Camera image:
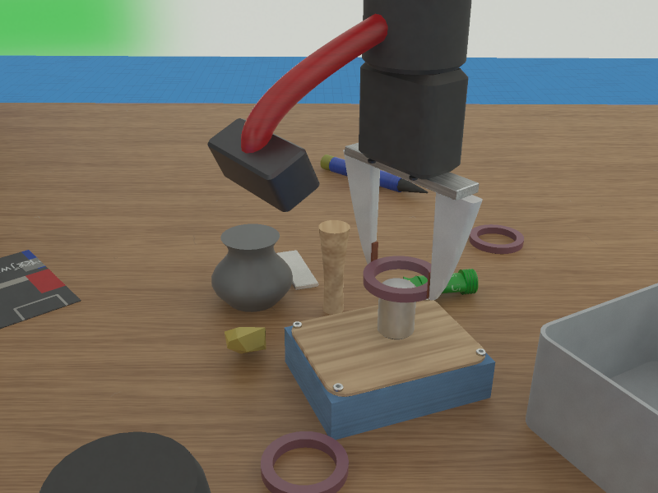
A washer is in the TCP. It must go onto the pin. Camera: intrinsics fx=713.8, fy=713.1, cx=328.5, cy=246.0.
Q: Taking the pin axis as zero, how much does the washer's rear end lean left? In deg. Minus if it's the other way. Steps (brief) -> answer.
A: Bottom at (401, 282)
10 mm back along its center line: (402, 268)
If it were straight, that would be at (402, 268)
The difference has a component of 0.1 px left
At about 1.62 px/mm, that's 0.1 / 1.62 = 0.1 mm
Its rear end leans asin(0.1 / 10) = 1° that way, so its bottom points right
So: 1
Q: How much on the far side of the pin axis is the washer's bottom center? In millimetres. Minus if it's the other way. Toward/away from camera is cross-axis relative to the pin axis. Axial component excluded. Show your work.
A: Bottom at (401, 282), pin at (398, 286)
Gap along the axis ≈ 1.8 mm
Pushed straight on, it lands at (401, 285)
Its miss has a component of 1.0 px farther from the camera
Scale that way ≈ 0.79 px/mm
Offset = 1.0 / 0.79 = 1.3 mm
So: 1.3
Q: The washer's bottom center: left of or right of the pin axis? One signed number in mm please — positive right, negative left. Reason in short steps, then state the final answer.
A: Bottom at (401, 282), pin at (398, 286)
Gap along the axis ≈ 1.8 mm
Pushed straight on, it lands at (401, 285)
Its miss has a component of 3.1 px right
Scale that way ≈ 1.6 px/mm
Offset = 3.1 / 1.6 = 1.9 mm
So: 1.9
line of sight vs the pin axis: 60°
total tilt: 0°
